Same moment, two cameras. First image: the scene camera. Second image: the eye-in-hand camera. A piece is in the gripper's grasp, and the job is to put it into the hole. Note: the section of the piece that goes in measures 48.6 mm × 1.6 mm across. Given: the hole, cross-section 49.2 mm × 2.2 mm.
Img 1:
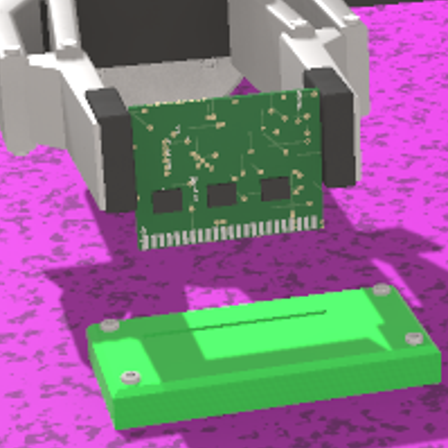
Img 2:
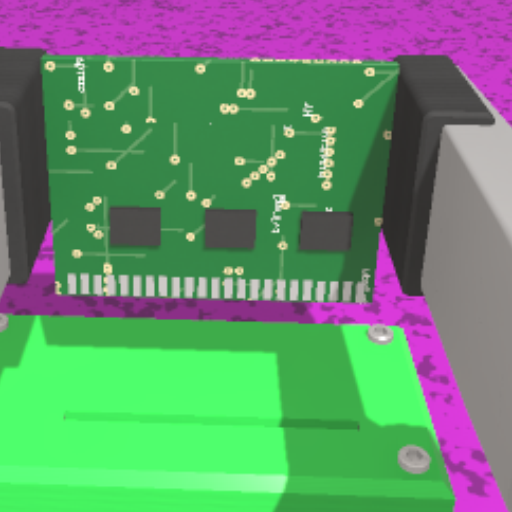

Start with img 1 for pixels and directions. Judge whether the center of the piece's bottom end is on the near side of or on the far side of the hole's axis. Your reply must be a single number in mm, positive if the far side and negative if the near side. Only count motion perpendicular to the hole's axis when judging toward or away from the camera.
0
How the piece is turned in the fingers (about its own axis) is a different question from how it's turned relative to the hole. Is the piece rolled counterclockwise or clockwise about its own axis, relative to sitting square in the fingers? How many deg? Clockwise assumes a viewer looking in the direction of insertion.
0°
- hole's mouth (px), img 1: [236, 323]
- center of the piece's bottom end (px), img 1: [231, 238]
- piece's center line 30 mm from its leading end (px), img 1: [226, 129]
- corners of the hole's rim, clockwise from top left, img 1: [142, 334], [325, 310], [327, 313], [144, 338]
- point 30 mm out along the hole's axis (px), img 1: [230, 218]
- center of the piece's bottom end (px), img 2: [213, 297]
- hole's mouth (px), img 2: [210, 420]
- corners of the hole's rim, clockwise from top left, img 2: [64, 410], [358, 420], [360, 430], [62, 419]
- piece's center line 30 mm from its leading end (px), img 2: [217, 117]
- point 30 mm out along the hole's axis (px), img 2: [214, 265]
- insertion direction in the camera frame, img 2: [-0.01, 0.91, 0.42]
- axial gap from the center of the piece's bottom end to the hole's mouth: 24 mm
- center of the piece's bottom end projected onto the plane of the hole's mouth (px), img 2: [210, 420]
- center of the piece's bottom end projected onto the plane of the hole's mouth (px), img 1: [236, 323]
